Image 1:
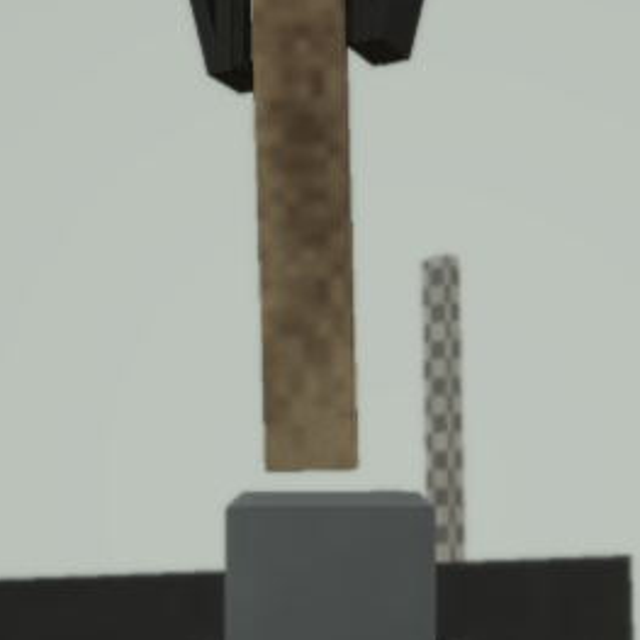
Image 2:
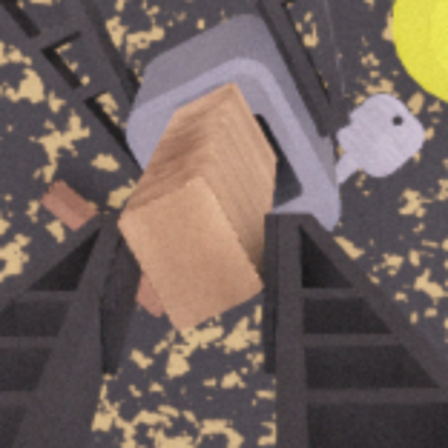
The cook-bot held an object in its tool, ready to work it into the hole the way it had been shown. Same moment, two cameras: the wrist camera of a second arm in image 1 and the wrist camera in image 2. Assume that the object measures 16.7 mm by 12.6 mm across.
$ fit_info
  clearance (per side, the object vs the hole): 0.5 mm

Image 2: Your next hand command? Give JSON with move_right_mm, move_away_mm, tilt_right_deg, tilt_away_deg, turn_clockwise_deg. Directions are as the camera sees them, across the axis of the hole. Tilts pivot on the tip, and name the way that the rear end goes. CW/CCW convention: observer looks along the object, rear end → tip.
{"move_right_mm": 4.9, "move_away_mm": 6.8, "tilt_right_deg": 2, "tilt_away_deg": 6, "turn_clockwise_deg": 0}

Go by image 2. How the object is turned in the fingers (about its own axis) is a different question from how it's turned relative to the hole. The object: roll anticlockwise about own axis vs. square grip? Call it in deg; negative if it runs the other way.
27
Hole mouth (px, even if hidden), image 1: x=313, y=496
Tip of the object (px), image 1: x=313, y=469
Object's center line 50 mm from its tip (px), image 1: x=304, y=118
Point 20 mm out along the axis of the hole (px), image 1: x=314, y=365
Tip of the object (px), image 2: x=225, y=137
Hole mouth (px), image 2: x=250, y=168
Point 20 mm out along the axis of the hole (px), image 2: x=248, y=208
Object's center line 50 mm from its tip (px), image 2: x=203, y=211
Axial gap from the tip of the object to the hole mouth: 4 mm
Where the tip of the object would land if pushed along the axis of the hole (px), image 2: x=225, y=131
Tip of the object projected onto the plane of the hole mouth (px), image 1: x=313, y=494
